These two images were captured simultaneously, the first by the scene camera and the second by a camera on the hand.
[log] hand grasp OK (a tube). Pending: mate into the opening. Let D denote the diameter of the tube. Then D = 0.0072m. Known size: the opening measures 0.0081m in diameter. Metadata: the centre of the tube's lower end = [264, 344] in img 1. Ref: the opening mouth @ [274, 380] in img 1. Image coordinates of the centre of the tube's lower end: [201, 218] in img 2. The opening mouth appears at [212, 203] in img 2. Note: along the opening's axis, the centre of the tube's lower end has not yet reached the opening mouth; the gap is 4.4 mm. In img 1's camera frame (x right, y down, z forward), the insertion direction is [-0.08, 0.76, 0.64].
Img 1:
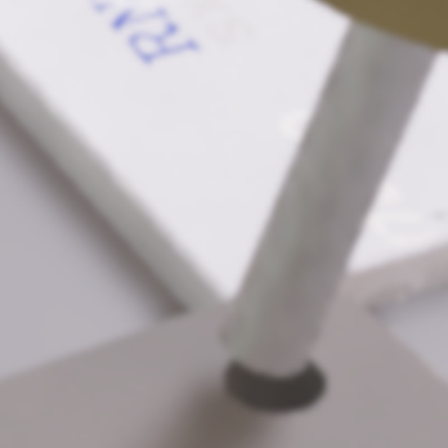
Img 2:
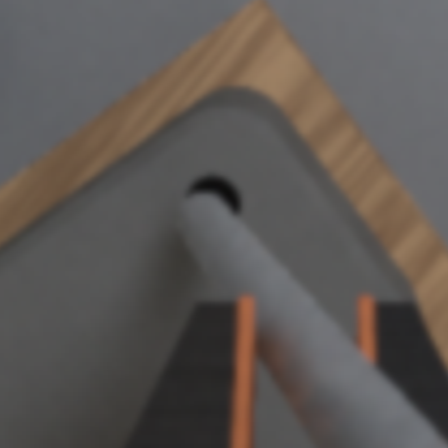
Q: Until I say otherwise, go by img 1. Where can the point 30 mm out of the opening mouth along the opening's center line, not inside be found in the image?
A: [312, 62]
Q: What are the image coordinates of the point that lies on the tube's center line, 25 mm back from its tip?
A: [373, 86]
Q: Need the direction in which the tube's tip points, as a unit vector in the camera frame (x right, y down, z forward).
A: [-0.31, 0.74, 0.60]
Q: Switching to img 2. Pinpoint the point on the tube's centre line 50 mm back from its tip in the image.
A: [277, 316]
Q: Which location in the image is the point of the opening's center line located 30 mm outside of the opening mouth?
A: [192, 258]
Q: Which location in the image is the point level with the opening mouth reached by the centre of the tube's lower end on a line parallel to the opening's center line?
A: [204, 211]
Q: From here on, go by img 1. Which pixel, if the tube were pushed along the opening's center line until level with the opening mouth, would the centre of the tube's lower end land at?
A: [258, 389]
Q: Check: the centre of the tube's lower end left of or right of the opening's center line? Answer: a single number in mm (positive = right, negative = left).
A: -1
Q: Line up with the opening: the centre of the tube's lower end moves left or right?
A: Right
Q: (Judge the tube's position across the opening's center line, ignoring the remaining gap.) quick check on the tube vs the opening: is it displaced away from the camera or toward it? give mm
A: toward the camera, 1 mm
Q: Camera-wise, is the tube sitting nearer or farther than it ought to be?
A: nearer
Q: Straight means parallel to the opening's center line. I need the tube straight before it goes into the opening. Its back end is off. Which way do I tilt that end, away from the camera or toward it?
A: Toward the camera.
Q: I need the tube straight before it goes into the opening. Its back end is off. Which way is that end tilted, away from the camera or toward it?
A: Away from the camera.
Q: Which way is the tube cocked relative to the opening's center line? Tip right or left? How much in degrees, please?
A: Left, 13°
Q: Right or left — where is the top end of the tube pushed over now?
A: It is pushed over to the right.
